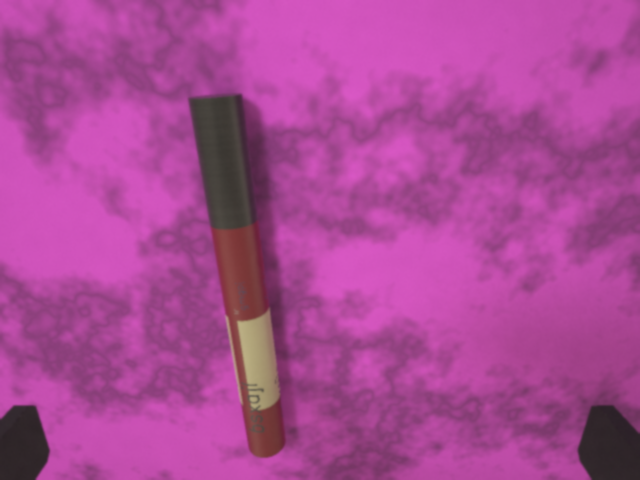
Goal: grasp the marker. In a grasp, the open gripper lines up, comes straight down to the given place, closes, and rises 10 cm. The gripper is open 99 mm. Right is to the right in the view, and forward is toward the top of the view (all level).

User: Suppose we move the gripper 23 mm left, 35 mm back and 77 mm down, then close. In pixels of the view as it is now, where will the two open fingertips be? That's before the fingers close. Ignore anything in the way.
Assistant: (124, 339) and (386, 339)

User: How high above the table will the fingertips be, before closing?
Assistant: 8 mm

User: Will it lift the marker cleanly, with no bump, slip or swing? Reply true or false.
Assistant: true
